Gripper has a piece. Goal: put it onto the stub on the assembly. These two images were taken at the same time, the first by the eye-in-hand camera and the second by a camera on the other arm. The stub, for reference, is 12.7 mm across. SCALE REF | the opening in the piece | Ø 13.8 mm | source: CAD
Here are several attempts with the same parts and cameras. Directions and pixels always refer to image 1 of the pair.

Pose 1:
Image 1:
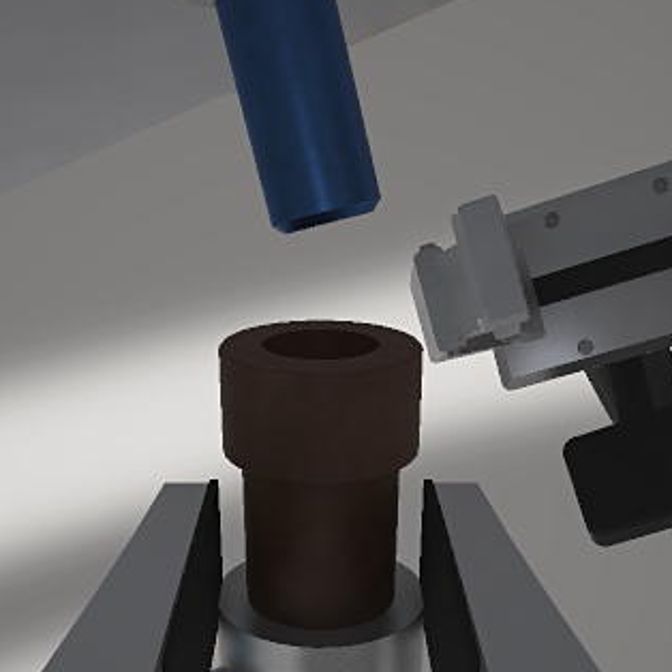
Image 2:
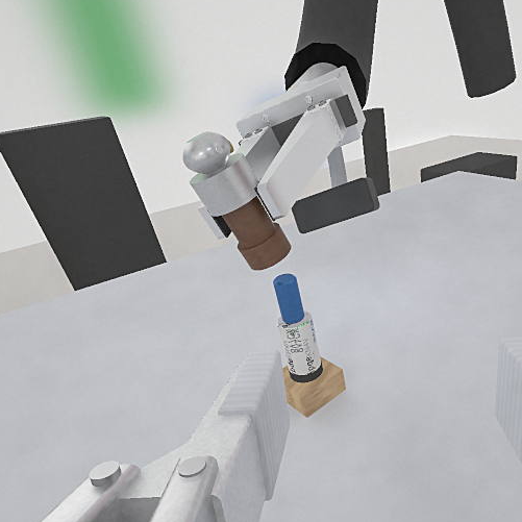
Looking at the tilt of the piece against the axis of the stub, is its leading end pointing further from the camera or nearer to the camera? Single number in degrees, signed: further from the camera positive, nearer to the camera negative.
-9

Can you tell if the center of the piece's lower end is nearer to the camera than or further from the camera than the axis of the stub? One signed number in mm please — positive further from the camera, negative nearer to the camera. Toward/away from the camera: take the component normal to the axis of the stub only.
1

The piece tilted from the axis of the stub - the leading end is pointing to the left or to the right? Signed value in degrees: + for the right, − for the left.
14

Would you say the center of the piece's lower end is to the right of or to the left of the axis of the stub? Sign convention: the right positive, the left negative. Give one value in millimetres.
-4

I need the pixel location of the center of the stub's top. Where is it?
(328, 223)

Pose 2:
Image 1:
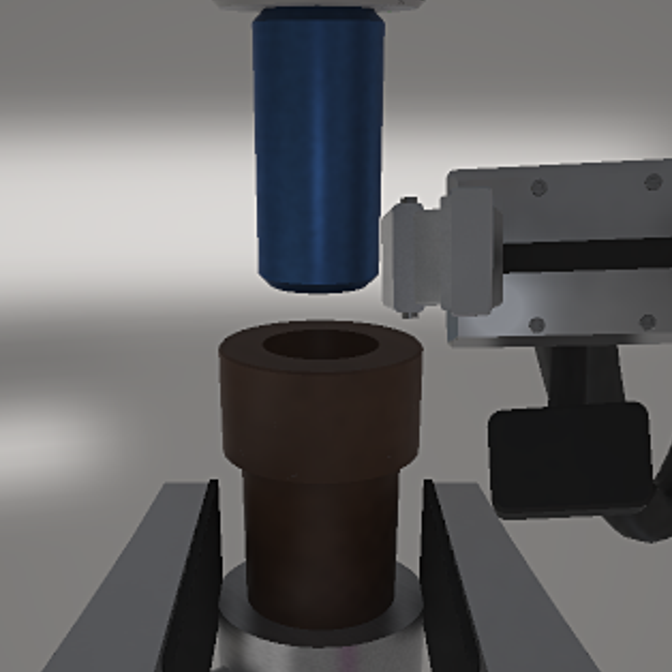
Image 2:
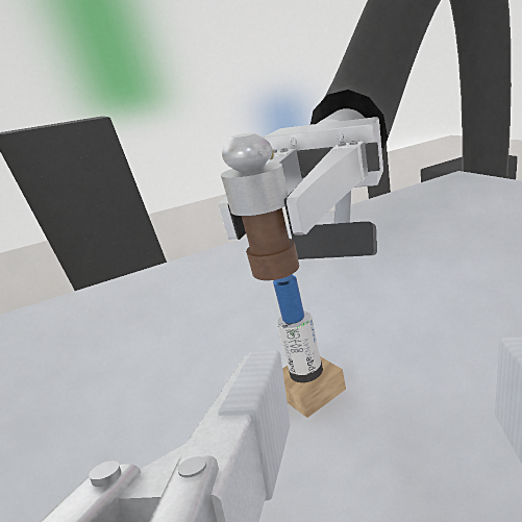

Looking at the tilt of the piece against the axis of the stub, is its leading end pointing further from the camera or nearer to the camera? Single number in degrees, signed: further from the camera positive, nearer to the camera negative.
0

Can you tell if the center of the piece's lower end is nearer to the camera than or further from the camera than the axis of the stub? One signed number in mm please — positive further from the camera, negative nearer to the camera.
8

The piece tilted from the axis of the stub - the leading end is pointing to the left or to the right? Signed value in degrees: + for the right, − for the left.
0

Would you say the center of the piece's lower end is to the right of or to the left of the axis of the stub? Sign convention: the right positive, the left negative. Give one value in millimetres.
0

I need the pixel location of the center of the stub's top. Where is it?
(318, 283)

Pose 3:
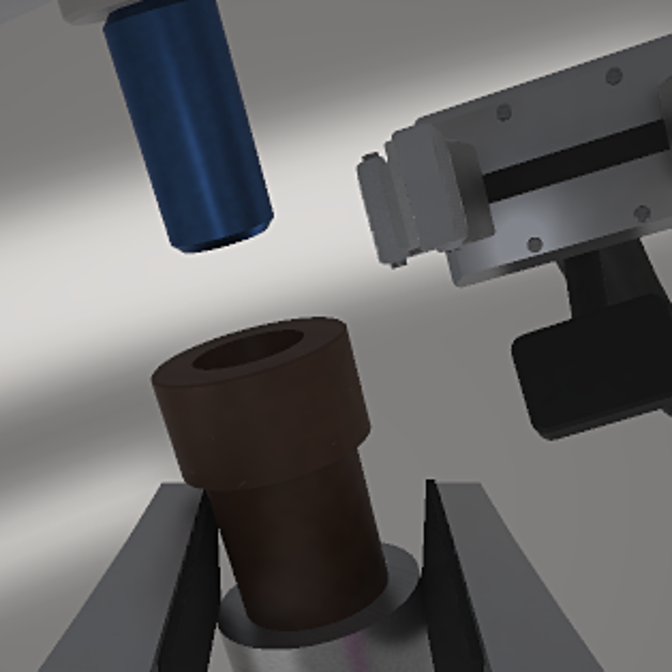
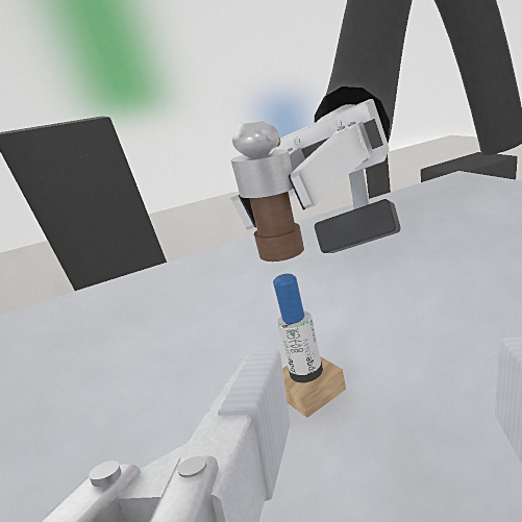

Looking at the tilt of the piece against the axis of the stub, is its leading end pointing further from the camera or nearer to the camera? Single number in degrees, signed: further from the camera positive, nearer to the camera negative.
1

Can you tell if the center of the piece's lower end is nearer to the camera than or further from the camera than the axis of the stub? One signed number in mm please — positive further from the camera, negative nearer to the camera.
-6

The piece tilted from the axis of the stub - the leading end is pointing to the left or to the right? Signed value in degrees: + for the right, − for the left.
1

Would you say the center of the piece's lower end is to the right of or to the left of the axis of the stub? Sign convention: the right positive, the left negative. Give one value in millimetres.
-1

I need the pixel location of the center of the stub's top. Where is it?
(225, 239)
